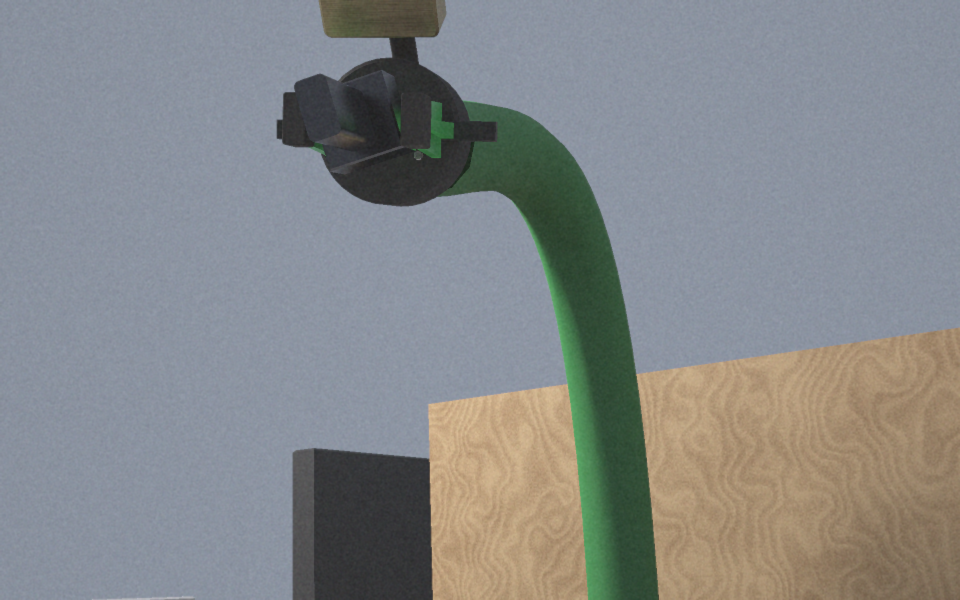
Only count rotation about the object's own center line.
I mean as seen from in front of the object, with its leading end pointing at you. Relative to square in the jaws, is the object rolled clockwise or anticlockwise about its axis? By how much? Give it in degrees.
anticlockwise, 19 deg

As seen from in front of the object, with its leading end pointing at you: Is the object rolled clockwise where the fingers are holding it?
no

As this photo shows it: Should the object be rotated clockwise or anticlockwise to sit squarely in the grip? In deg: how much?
clockwise, 19 deg
